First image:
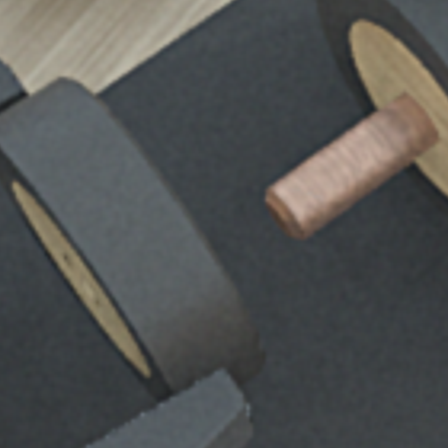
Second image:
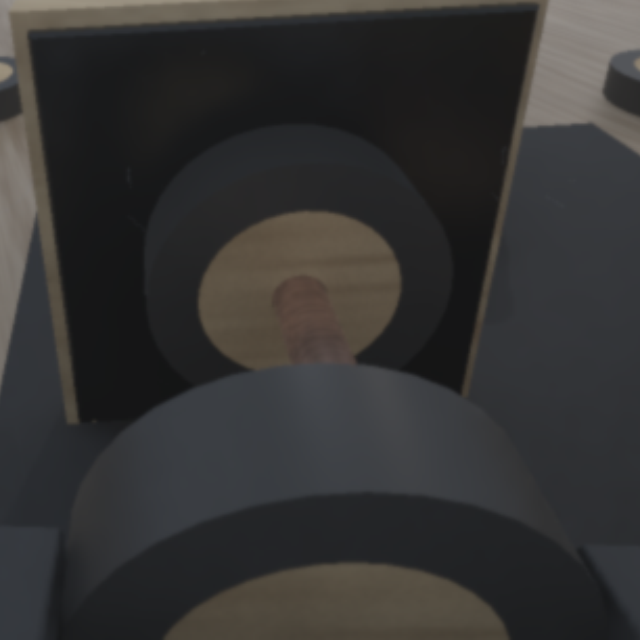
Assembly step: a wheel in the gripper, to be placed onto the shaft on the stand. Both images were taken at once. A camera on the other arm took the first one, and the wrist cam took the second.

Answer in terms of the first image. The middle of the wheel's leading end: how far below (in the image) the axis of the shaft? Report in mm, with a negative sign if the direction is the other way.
-8.5
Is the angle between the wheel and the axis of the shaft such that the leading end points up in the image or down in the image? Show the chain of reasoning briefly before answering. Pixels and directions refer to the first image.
Leading end at [165, 224]
10 mm back along its center line: [106, 264]
If it were straight, that would be at [107, 265]
The difference has a component of 2.2 px up in the image
At about 7.31 px/mm, that's 2.2 / 7.31 = 0.3 mm
Its tail end leans asin(0.3 / 10) = 2° that way, so its leading end points down in the image
So: down
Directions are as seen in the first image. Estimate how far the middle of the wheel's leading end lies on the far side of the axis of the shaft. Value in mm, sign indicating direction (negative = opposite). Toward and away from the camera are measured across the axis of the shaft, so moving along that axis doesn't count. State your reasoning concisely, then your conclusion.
The first image: leading end at [165, 224], shaft at [278, 219]
The second image: leading end at [296, 530], shaft at [346, 429]
Let g be the gap along the axis, d the offset away from the first image's camera, and s the offset downward in the first image
s ≈ -8.5 mm
In the first image it looks 13.3 mm out along the axis: 0.98 g + 0.19 d = 13.3
In the second image it looks -8.7 mm across the axis (right is positive): -0.68 d + 0.73 s = -8.7
Solving: g = 12.9 mm, d = 3.7 mm
So: 3.7
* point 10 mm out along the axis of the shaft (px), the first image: [221, 260]
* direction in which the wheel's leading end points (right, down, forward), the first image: [0.79, -0.57, 0.23]
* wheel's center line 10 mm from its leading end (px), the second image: [317, 629]
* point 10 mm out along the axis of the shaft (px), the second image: [371, 502]
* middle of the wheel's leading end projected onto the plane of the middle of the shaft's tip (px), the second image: [273, 432]
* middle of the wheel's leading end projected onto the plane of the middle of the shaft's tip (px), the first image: [239, 173]
